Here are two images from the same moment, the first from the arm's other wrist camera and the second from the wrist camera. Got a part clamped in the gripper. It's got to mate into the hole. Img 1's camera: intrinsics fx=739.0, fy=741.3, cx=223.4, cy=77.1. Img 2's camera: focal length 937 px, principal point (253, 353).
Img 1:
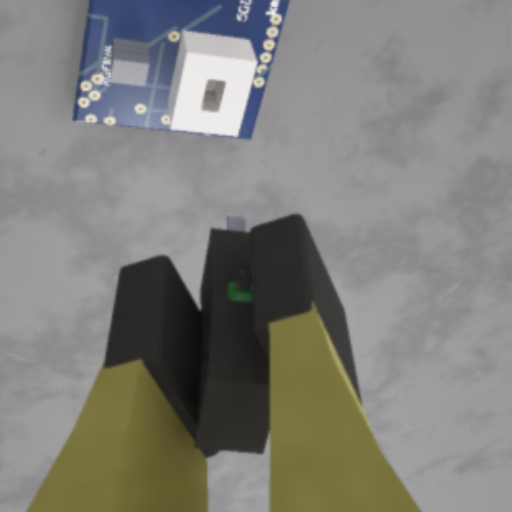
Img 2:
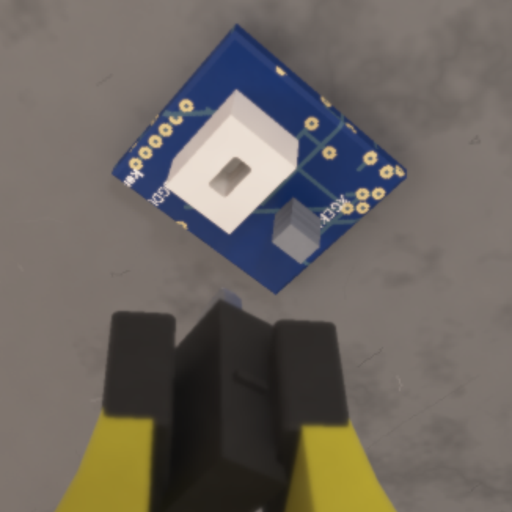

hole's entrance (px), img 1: (213, 96)
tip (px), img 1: (233, 226)
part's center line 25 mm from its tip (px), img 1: (235, 384)
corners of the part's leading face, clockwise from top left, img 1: (228, 213), (242, 215), (237, 237), (224, 236)
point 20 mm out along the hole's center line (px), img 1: (229, 166)
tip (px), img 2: (219, 300)
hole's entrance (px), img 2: (229, 177)
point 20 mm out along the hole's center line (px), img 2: (214, 255)
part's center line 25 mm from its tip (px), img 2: (221, 468)
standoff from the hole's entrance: 30.8 mm
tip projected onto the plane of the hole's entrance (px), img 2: (242, 171)
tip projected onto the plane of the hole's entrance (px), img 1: (207, 105)

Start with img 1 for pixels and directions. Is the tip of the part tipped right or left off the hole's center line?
right

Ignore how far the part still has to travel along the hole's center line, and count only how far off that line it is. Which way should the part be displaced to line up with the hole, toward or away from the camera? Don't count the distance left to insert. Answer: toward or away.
toward

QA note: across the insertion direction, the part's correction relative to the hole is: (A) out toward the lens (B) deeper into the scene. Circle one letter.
A

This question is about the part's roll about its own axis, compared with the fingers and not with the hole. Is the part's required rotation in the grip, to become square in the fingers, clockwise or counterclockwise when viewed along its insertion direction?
Counterclockwise

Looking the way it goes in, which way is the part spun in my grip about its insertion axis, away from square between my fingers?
Clockwise

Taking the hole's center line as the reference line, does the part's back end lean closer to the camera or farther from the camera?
closer

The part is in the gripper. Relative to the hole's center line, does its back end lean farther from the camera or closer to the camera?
closer

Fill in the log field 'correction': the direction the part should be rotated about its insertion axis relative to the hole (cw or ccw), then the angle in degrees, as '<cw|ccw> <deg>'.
cw 4
